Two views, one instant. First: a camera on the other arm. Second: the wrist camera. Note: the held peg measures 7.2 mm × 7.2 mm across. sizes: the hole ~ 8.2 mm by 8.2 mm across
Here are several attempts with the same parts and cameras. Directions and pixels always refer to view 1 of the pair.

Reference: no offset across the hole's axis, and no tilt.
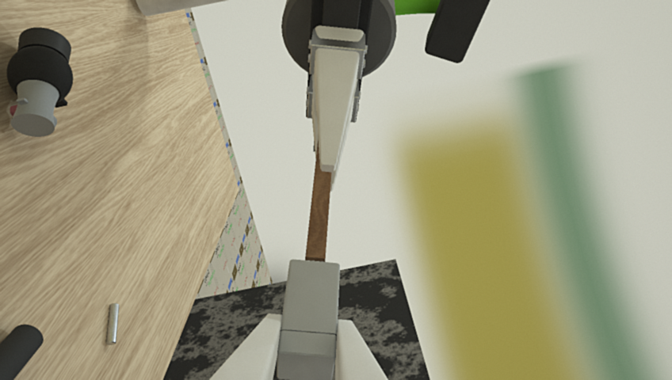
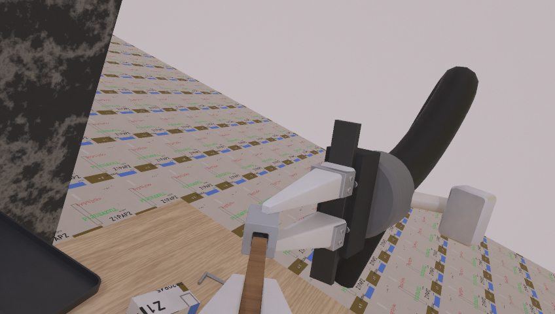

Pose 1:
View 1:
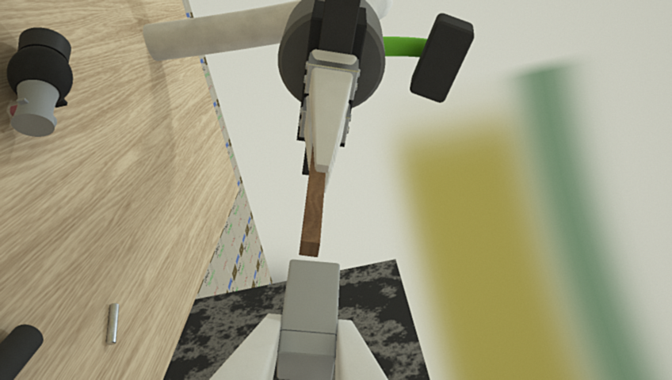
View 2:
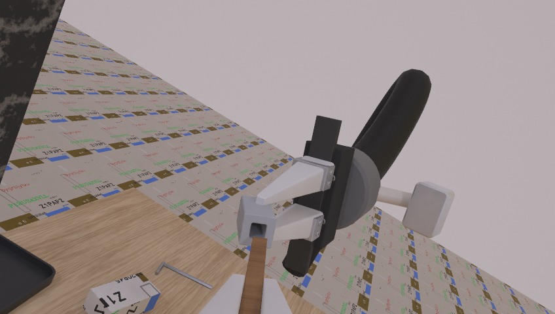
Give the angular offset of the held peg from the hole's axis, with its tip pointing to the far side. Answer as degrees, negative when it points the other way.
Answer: -8
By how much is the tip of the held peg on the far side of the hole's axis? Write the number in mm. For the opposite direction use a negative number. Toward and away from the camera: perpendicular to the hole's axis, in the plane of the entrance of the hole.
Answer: 0
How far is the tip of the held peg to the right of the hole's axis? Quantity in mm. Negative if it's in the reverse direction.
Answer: -2
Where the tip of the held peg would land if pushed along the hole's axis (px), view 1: [306, 274]
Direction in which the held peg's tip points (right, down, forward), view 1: [-0.03, 0.59, -0.81]

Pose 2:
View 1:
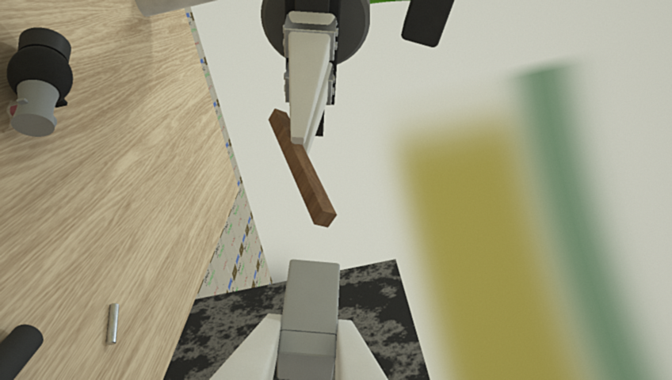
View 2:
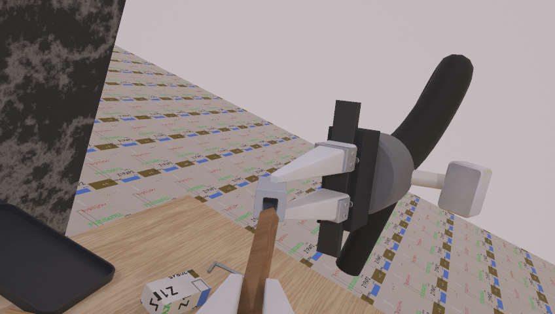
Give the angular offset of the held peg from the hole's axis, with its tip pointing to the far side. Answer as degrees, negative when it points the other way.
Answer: -4
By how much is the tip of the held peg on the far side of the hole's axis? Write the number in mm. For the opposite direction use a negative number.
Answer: 0
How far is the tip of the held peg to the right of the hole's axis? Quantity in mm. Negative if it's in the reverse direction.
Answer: +3
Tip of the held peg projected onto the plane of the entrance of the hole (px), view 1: [321, 275]
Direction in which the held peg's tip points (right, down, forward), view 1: [0.33, 0.63, -0.70]

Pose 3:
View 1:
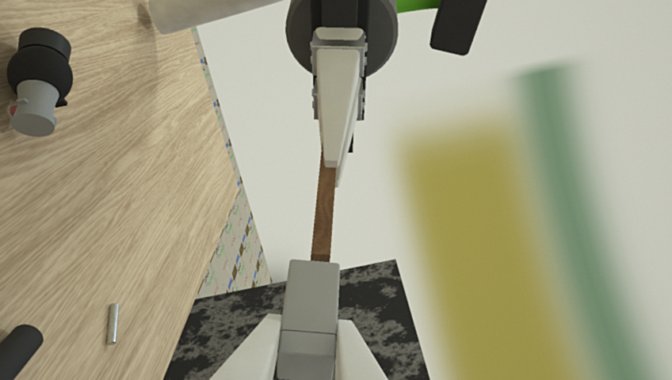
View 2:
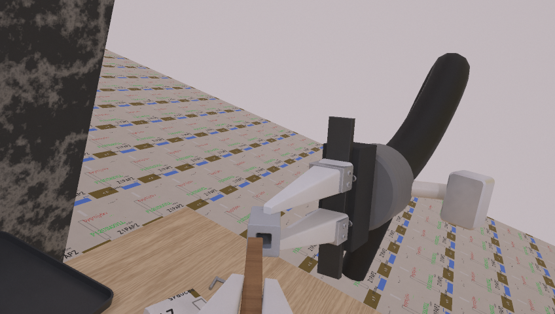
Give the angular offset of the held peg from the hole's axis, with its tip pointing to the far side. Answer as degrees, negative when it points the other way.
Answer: +2
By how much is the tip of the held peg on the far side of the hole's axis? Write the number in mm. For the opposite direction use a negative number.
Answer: +4
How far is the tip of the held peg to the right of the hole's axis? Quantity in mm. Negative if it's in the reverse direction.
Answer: +2
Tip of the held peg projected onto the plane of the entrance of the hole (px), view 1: [318, 282]
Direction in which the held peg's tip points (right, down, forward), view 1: [-0.05, 0.72, -0.70]

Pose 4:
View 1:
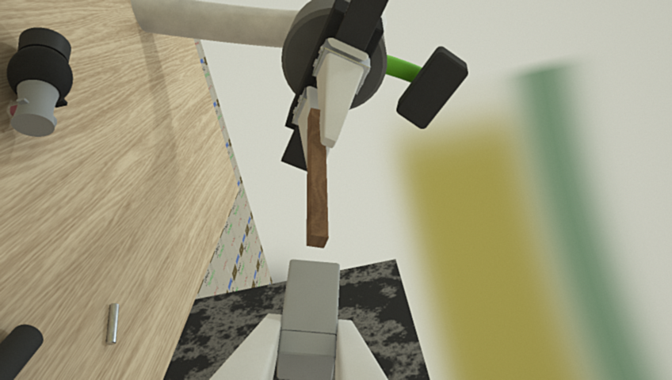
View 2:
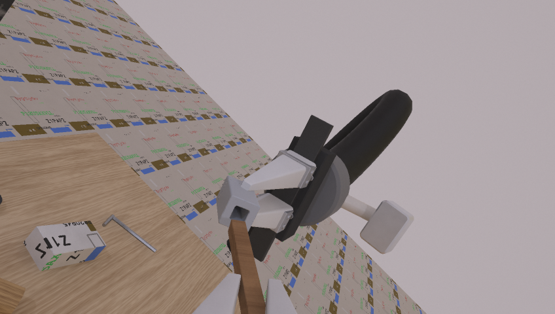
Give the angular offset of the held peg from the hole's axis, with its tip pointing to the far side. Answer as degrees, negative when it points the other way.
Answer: +3
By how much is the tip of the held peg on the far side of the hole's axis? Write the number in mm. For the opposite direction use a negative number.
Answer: +3
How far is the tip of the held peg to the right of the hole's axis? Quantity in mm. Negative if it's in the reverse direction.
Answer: 0
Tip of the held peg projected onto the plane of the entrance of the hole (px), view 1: [313, 281]
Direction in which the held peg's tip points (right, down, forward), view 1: [0.03, 0.74, -0.67]
